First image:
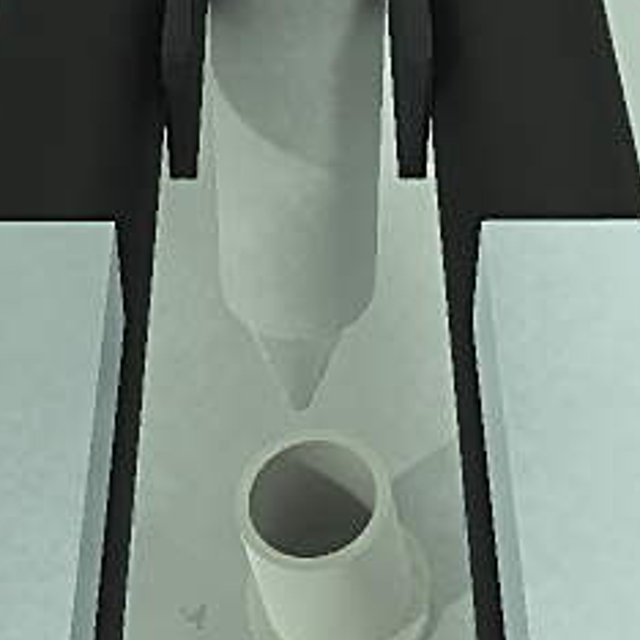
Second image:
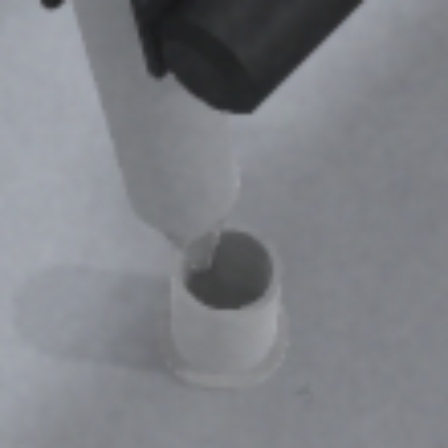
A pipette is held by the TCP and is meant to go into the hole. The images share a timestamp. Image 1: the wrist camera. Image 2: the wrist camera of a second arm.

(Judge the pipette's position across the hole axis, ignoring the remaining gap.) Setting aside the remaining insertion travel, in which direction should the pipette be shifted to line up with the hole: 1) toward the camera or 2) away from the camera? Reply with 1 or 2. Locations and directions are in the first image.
1
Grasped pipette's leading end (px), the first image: (298, 401)
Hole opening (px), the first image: (312, 497)
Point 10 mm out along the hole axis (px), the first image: (296, 439)
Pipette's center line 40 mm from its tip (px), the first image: (297, 94)
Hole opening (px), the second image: (226, 269)
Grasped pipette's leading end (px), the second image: (202, 264)
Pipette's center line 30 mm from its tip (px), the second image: (168, 124)
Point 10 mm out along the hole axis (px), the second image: (228, 232)
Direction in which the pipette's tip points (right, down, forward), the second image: [0.11, 0.45, 0.88]
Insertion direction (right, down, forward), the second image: [-0.04, 0.40, 0.92]
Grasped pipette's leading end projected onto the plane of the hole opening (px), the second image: (201, 294)
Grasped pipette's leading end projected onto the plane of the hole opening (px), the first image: (311, 450)
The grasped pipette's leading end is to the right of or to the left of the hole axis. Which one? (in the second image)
Left
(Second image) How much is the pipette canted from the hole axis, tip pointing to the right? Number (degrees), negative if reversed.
8.5
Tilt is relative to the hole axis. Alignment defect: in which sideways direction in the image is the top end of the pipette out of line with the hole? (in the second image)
Left
